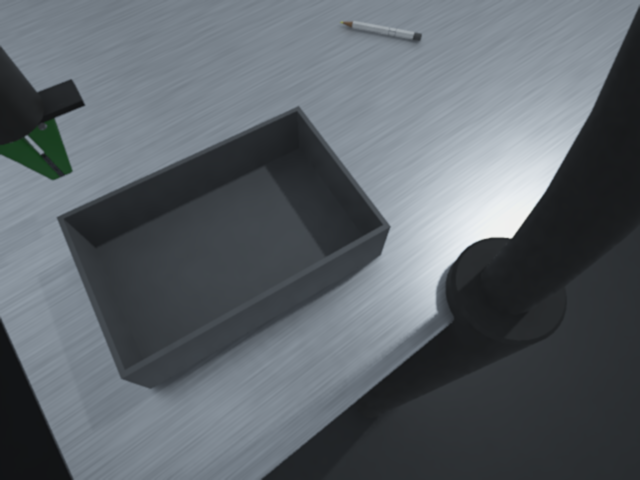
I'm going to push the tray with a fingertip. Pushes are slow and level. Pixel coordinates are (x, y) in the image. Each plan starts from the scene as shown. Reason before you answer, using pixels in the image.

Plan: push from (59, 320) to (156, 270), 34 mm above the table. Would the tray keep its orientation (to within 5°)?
Center of mass: (231, 242)
The line of the push goes through the center of mass.
That leaves almost no lever to turn it.
Answer: Yes

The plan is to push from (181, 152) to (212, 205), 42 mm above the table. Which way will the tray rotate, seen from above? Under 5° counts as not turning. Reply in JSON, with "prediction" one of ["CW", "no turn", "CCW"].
Center of mass: (231, 242)
The line of the push goes through the center of mass.
That leaves almost no lever to turn it.
Answer: {"prediction": "no turn"}
